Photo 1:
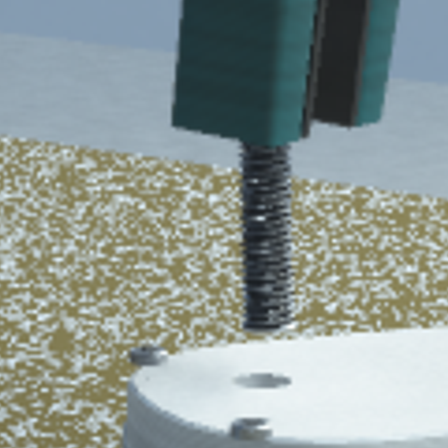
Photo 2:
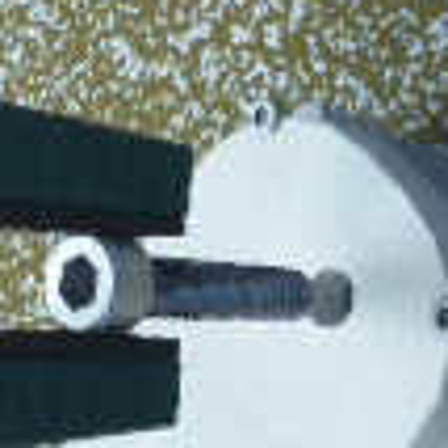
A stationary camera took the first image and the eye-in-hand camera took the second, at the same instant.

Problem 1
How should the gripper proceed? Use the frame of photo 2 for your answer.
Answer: Tilt the held bolt's tail end 4° away from the camera, pivoting on its tip. Shift the held bolt 1 mm toward the camera. Then slide it straight in.
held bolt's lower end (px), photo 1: (269, 328)
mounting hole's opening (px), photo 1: (261, 381)
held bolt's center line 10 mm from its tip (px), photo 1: (267, 236)
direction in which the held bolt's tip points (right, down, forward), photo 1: [0.03, 1.00, -0.04]
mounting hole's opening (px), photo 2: (329, 297)
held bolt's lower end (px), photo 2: (290, 295)
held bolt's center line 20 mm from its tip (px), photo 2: (171, 288)
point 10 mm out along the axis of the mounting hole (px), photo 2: (270, 294)
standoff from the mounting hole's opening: 6 mm
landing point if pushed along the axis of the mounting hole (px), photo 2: (323, 297)
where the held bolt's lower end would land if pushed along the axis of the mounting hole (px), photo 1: (267, 381)
